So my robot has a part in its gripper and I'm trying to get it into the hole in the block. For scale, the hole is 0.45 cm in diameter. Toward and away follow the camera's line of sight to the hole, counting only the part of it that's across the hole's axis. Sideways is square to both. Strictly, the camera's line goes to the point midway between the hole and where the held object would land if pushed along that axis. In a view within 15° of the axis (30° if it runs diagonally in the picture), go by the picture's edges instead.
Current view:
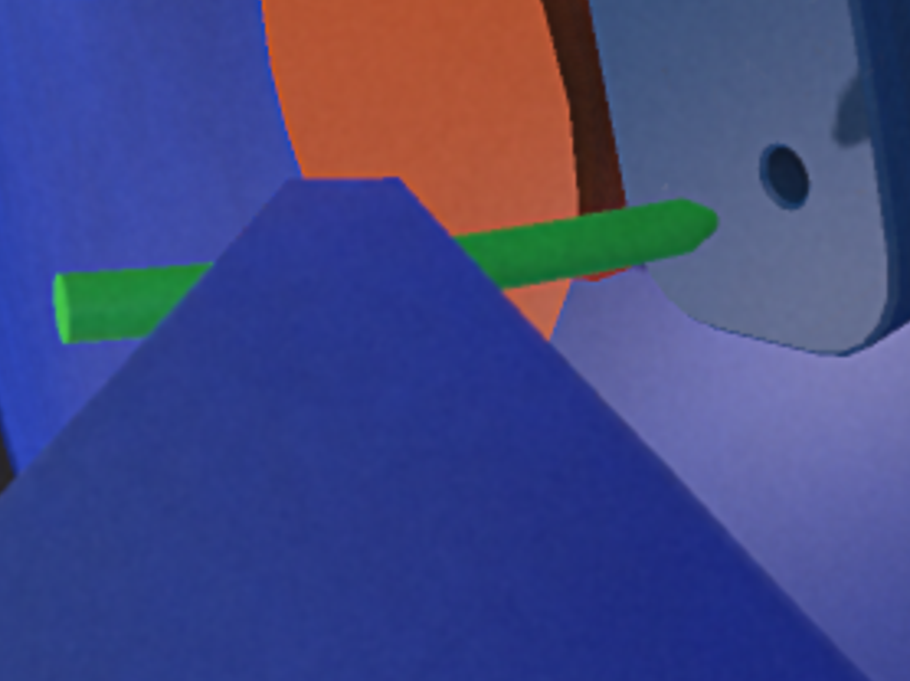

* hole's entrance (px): [783, 176]
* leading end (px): [710, 220]
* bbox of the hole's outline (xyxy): [762, 148, 805, 204]
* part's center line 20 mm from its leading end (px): [462, 265]
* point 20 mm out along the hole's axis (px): [566, 272]
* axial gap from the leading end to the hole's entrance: 7.5 mm
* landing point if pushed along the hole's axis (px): [784, 185]
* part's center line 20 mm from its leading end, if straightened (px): [469, 320]
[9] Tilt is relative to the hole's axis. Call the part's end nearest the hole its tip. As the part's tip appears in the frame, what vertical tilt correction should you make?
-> Tip tilted up
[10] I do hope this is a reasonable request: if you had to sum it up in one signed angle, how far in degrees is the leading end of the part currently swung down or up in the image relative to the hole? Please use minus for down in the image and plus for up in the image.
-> -10°
